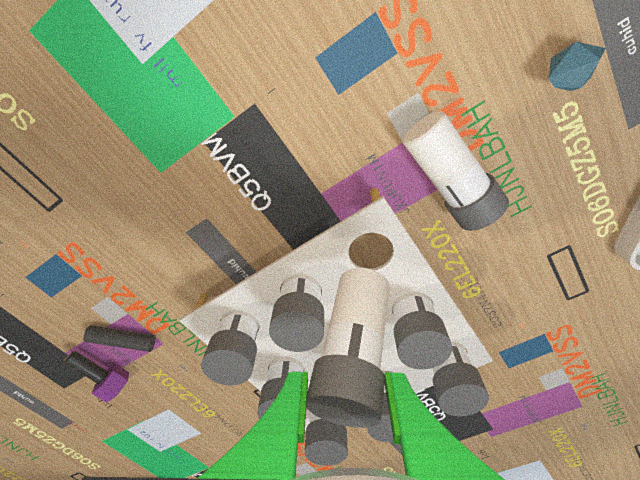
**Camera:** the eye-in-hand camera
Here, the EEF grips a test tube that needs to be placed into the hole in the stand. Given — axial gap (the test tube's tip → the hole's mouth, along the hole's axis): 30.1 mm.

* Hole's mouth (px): (370, 252)
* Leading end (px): (364, 282)
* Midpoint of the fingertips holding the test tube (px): (346, 375)
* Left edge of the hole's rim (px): (348, 255)
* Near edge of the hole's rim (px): (368, 232)
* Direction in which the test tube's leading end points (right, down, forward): [0.21, -0.71, 0.67]
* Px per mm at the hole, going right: 2.0
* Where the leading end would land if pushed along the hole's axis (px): (360, 247)
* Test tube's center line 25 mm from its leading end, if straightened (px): (369, 321)
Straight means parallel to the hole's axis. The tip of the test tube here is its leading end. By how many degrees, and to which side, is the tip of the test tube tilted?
14.0° to the right
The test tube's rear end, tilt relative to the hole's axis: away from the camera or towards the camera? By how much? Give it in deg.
14.4° away
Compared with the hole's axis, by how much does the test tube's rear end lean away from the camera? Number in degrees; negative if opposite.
14.4
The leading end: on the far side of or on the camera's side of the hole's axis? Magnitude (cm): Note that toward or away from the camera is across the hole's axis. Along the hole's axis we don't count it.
0.42 cm to the camera's side
